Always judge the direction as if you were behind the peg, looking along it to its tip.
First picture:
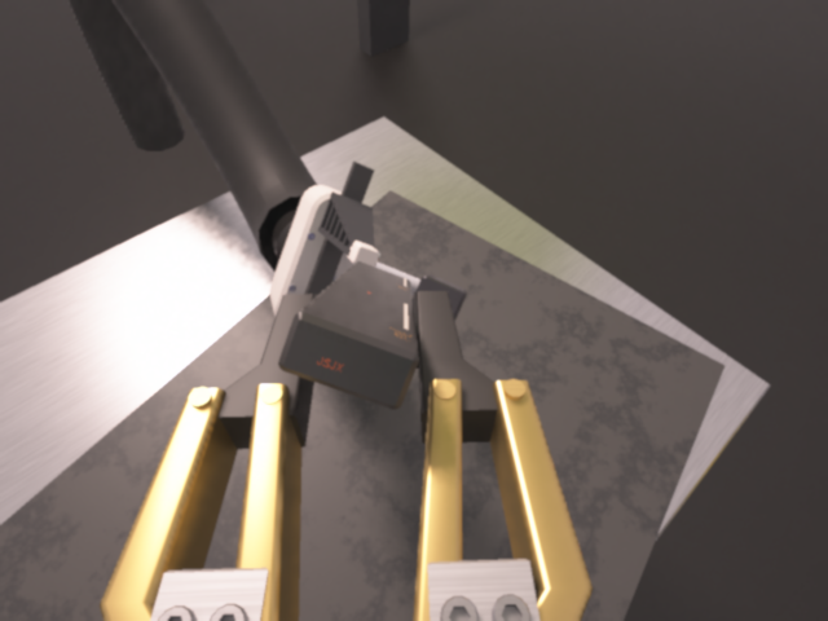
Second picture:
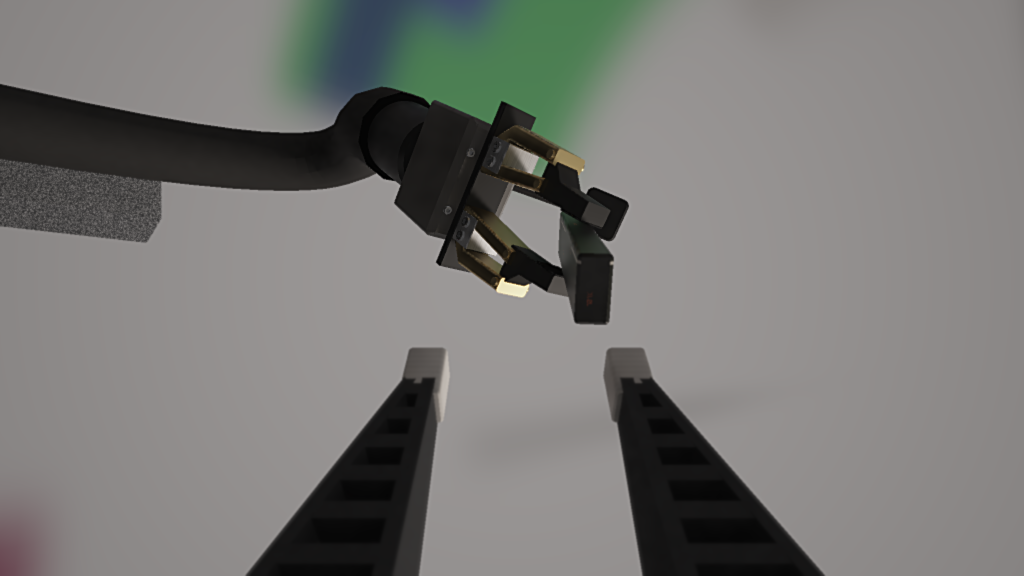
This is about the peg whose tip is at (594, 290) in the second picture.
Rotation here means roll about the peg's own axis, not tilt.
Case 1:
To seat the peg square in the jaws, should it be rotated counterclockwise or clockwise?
counterclockwise
